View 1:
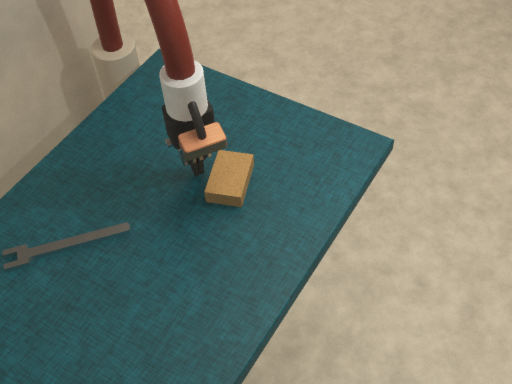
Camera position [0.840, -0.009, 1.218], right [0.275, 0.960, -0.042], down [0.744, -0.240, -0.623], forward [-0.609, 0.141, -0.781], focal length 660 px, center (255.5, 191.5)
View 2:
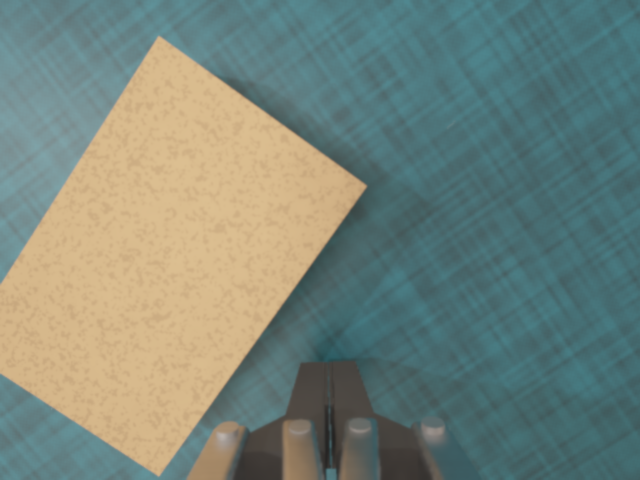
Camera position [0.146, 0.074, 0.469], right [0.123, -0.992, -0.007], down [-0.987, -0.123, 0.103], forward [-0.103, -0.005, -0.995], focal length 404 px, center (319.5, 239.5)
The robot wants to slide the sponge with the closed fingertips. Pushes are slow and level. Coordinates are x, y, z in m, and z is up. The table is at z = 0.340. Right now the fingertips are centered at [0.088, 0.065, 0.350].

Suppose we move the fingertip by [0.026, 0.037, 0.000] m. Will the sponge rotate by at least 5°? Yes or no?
No
